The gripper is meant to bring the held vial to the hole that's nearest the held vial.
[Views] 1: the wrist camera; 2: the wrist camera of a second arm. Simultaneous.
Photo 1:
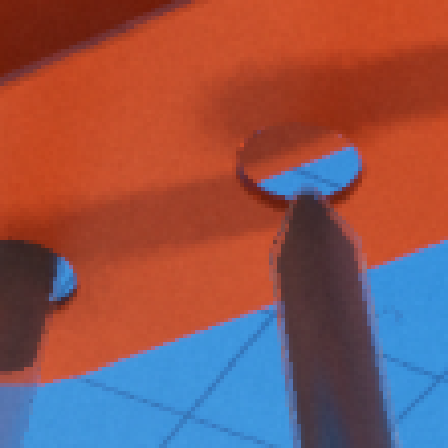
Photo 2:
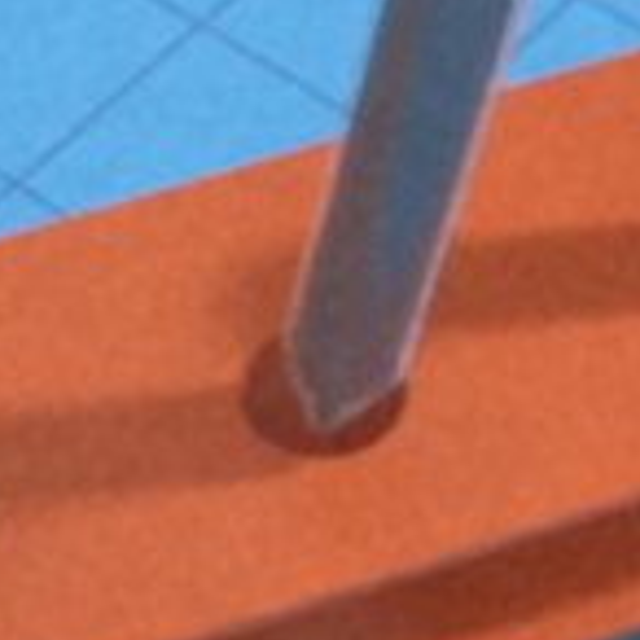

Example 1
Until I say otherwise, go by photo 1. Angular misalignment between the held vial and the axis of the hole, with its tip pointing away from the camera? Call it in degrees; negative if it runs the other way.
4
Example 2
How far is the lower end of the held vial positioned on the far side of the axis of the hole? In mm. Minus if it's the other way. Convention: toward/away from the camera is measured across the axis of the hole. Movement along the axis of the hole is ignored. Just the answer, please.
2.7
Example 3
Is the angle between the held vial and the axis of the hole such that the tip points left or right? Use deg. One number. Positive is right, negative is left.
-10
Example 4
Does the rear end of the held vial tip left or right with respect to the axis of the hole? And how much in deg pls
10° right
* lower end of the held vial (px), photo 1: (306, 193)
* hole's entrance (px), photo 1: (299, 169)
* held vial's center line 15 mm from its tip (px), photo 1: (326, 320)
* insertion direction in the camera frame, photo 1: [0.00, -0.58, 0.81]
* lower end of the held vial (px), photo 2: (323, 419)
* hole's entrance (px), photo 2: (322, 388)
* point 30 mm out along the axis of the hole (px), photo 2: (315, 82)
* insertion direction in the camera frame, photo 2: [0.03, 0.58, 0.81]
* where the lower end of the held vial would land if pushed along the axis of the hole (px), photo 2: (323, 422)
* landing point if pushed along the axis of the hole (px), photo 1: (306, 190)
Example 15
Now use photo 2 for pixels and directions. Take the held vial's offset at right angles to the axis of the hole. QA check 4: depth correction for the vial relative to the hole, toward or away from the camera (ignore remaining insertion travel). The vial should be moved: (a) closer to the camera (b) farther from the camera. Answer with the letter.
b
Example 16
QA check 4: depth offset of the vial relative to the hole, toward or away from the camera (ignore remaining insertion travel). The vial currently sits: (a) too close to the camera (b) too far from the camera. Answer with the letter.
a
